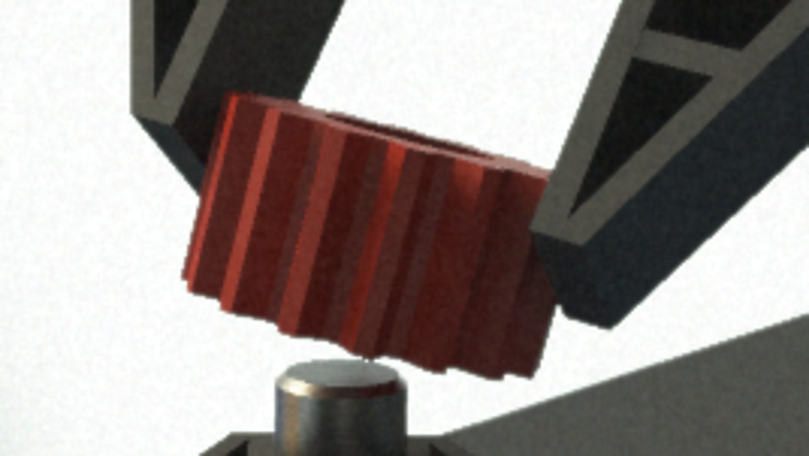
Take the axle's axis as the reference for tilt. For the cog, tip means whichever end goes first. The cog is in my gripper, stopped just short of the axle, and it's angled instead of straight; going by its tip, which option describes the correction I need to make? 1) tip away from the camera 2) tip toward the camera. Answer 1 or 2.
1
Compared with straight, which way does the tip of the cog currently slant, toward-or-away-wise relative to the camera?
Toward the camera
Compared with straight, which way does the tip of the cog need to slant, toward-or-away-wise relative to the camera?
Away from the camera
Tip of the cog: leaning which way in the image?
Left
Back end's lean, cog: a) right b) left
a
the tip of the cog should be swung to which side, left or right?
right
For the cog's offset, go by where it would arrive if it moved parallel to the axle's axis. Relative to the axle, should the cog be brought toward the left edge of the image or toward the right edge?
It should be brought toward the left edge.
